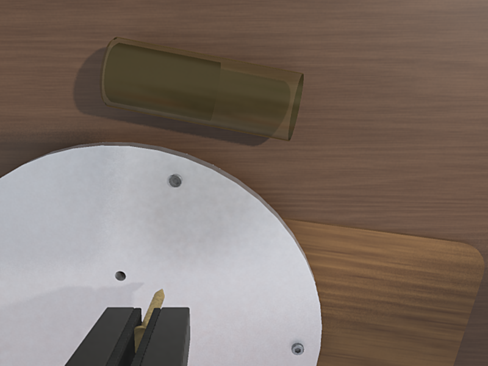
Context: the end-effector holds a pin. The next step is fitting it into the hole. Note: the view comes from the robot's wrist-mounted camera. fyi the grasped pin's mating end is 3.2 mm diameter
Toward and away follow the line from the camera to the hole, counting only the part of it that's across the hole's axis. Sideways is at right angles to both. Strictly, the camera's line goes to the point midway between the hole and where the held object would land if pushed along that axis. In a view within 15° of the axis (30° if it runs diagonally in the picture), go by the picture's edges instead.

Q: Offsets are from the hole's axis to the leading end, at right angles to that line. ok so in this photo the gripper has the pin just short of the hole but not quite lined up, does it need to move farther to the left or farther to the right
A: farther to the left
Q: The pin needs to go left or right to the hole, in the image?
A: Left
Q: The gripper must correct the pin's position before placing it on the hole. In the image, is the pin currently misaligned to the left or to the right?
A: To the right
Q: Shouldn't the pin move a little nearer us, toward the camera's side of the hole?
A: No
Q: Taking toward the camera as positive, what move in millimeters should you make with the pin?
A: -9 mm
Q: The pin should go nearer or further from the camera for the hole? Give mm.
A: Further, 9 mm.
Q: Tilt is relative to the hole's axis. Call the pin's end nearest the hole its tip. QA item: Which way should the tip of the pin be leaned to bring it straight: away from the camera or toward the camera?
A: The tip should be leaned 7° toward the camera.
